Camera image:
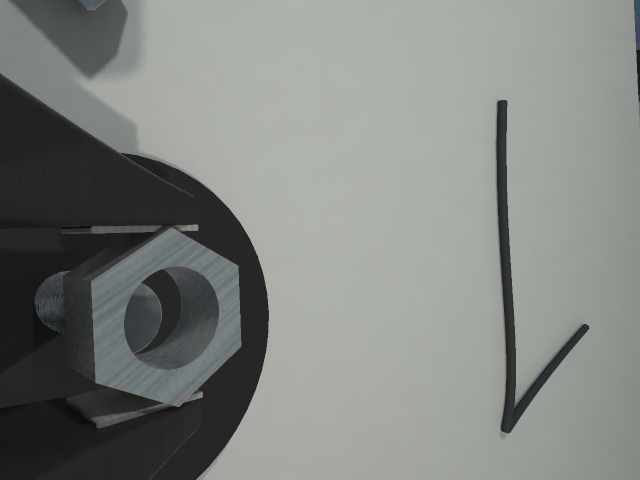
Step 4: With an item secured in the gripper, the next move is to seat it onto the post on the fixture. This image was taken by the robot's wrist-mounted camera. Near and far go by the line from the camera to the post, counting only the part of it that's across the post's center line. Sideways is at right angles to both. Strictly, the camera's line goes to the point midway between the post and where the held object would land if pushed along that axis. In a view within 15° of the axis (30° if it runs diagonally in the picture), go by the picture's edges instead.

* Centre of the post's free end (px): (127, 318)
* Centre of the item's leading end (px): (139, 308)
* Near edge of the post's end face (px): (93, 309)
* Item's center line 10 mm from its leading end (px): (164, 315)
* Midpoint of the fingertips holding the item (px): (180, 306)
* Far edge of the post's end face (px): (158, 327)
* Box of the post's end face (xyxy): [90, 283, 160, 354]
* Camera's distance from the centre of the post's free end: 10.4 cm
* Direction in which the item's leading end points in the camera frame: [-0.69, 0.00, 0.72]
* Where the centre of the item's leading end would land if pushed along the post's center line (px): (117, 302)
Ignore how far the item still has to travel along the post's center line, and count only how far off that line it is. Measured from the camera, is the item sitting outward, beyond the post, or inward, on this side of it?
Inward
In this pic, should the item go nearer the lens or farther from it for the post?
Farther
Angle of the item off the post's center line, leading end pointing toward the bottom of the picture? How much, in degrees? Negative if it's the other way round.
-0.1
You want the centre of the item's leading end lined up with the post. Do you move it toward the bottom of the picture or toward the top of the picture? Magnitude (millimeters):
Down, 2.4 mm
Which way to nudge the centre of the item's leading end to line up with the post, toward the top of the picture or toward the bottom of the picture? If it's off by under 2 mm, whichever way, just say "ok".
Down
